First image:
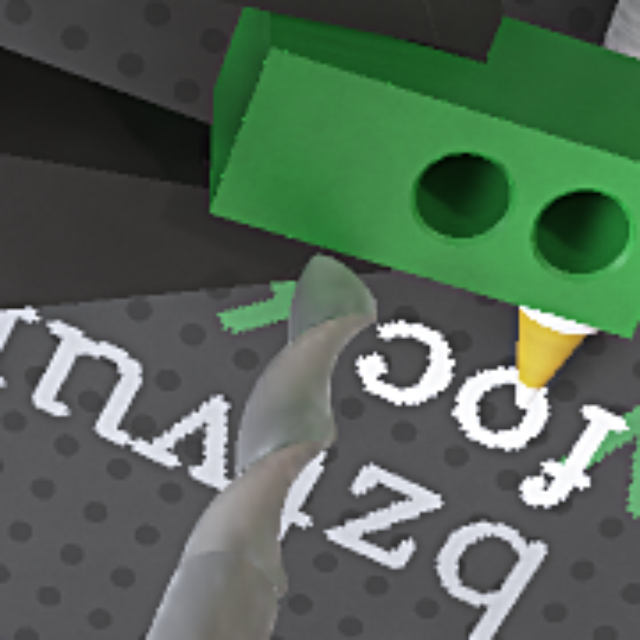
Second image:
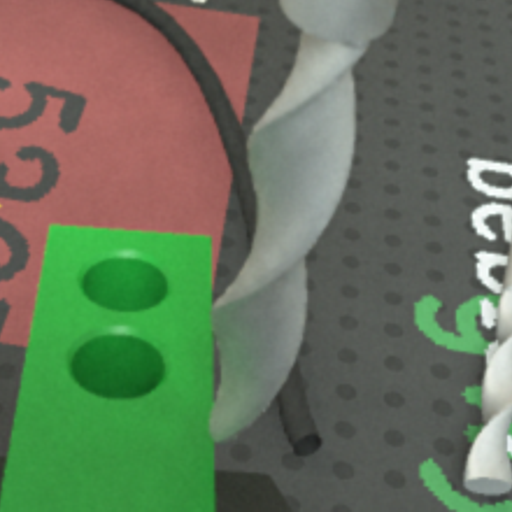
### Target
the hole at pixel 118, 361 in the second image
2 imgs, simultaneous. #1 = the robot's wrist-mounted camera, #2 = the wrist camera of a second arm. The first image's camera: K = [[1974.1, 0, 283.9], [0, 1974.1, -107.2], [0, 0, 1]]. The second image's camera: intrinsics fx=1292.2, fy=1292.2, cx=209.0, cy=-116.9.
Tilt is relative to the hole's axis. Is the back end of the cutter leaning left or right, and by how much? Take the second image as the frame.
Right, 4°
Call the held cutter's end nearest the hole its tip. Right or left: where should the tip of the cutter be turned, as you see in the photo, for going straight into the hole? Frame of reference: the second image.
right
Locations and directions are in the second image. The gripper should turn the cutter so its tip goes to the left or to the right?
So the tip goes to the right.
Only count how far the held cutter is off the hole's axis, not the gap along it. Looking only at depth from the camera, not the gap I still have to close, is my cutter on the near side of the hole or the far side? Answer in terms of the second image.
It's on the near side.
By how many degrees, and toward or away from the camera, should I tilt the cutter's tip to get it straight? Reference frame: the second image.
13 degrees, toward the camera.
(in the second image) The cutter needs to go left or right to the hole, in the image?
Left
